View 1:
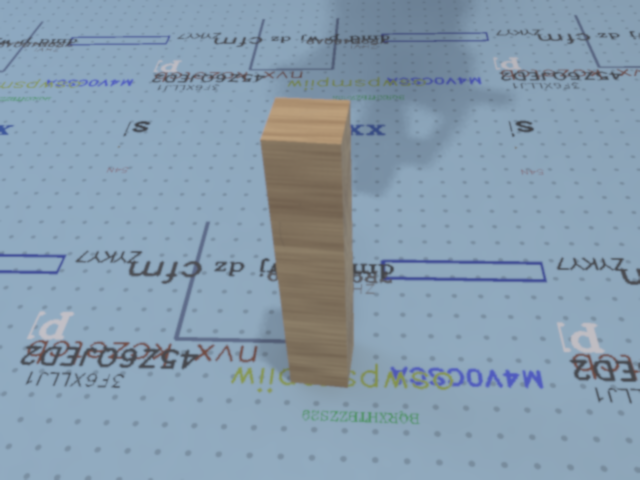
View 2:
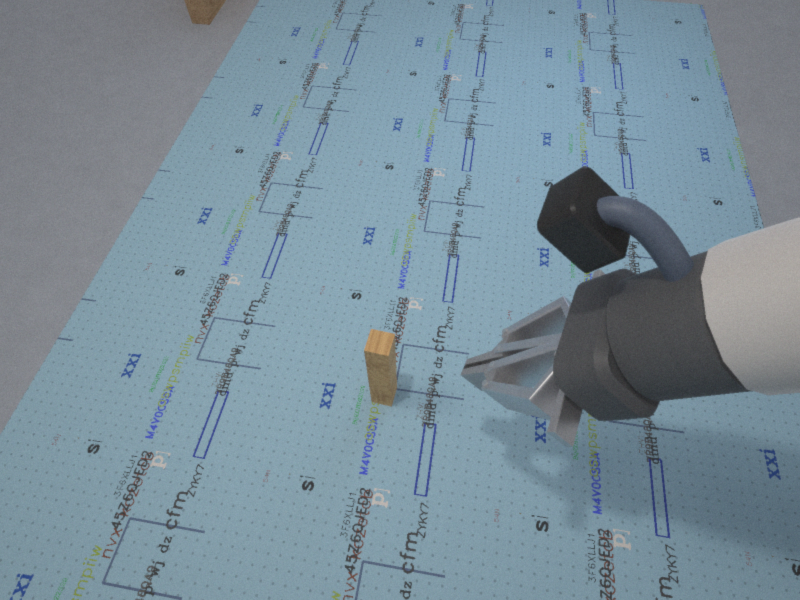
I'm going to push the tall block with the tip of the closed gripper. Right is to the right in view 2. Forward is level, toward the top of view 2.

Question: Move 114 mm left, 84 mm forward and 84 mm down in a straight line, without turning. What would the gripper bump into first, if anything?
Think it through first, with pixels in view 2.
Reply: Path of the gripper's tip: [474, 375] to [341, 334]
Height above the table: 142 mm to 58 mm
After 78 mm, a finger hits the tall block at [390, 352].
Answer: The tall block
